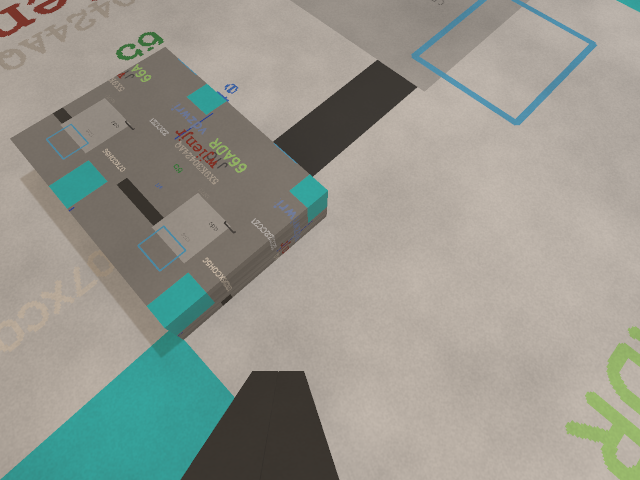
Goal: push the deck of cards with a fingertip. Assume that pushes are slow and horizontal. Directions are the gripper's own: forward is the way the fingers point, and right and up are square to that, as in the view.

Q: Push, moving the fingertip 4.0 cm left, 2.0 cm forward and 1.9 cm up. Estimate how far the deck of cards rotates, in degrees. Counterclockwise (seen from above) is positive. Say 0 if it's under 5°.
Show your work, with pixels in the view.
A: The push goes from (278, 379) to (152, 285).
In the view, it goes mostly left.
The center of mass is at (173, 178).
The push's line passes below the center of mass.
Pushing left, below the center of mass, turns it clockwise.
Answer: -18

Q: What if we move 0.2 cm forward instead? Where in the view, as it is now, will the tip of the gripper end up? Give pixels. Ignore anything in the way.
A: (279, 373)
